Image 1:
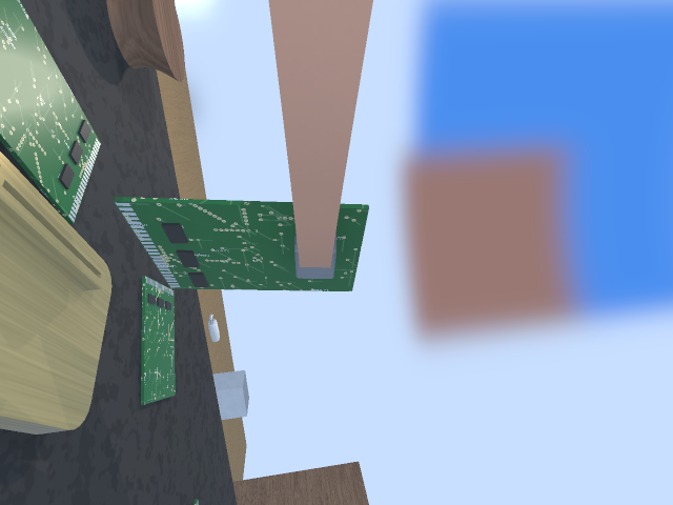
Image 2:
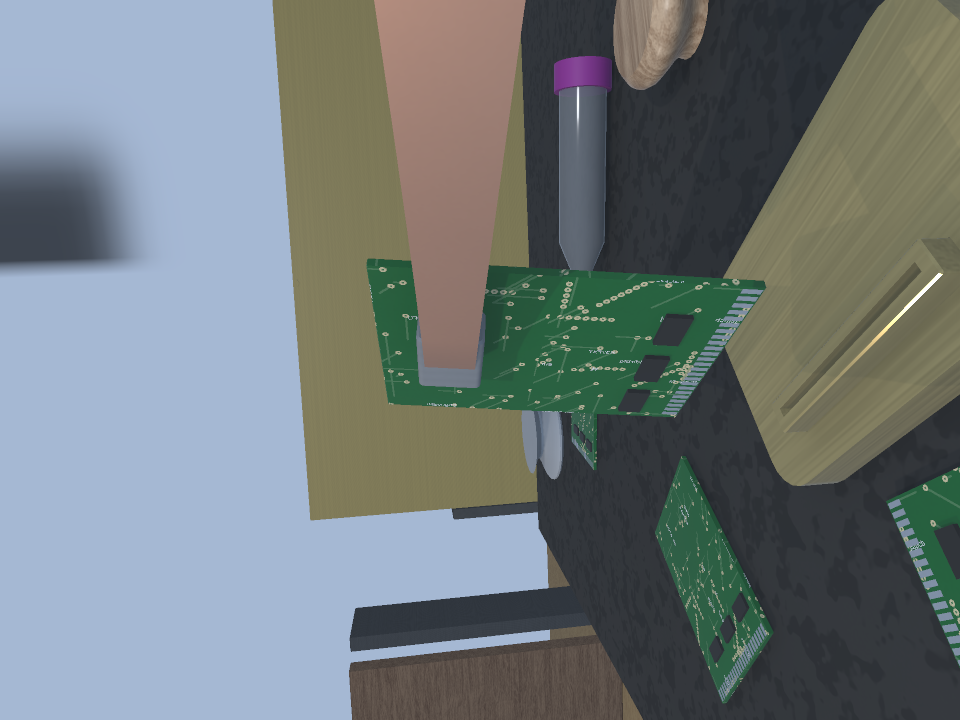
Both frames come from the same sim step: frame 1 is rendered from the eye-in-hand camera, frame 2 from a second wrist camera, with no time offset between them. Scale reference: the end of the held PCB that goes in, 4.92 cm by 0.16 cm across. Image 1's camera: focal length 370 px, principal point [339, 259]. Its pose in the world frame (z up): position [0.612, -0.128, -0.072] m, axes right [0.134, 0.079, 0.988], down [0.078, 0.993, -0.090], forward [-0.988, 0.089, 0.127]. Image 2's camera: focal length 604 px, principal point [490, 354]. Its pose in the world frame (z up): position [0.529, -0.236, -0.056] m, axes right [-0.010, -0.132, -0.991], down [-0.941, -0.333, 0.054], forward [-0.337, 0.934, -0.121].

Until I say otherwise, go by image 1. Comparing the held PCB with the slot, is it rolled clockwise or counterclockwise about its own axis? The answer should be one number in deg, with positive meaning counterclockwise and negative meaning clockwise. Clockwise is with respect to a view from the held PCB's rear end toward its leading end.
-2

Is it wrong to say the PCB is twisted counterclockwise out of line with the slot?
Yes

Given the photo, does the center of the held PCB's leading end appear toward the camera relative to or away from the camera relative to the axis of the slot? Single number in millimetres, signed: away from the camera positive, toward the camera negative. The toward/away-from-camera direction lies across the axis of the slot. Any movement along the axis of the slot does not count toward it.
+3

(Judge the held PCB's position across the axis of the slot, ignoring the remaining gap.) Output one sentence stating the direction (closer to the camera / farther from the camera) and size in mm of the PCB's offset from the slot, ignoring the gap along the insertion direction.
The PCB is 3 mm farther from the camera.

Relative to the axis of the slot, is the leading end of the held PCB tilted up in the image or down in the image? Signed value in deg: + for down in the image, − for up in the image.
-6

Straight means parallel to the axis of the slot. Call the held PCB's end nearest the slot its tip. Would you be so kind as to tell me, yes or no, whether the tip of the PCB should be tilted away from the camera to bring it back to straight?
No

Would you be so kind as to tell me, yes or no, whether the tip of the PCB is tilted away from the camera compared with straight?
Yes
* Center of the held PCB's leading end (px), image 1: [147, 250]
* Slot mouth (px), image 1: [61, 238]
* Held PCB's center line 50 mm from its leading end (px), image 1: [301, 253]
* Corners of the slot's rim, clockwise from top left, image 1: [5, 179], [101, 273], [100, 279], [2, 186]
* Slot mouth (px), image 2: [838, 351]
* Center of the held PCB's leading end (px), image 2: [713, 359]
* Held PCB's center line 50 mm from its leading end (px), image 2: [473, 347]
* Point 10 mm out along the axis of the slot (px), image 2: [792, 354]
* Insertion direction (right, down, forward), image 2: [0.99, -0.05, 0.12]
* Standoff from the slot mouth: 24 mm
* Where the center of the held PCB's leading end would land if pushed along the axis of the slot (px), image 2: [817, 353]
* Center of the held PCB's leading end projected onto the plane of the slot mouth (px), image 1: [68, 256]
